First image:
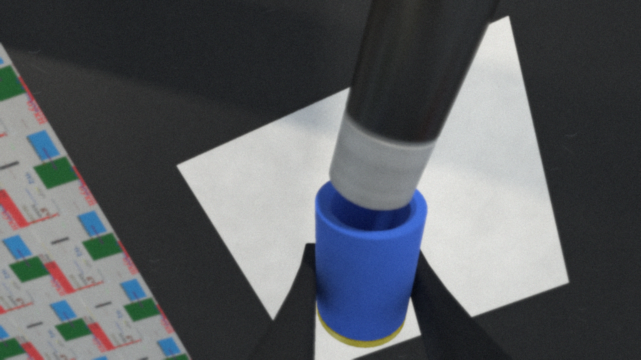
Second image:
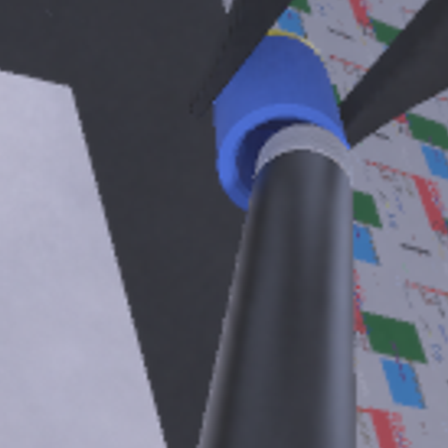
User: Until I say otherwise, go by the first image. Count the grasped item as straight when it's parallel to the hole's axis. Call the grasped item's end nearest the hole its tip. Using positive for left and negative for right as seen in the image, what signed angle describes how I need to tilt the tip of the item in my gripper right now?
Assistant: -11°
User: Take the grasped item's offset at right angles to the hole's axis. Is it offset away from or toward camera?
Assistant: Toward
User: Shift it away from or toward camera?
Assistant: Away
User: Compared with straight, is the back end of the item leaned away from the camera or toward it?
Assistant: Toward the camera
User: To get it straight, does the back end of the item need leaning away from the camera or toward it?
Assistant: Away from the camera
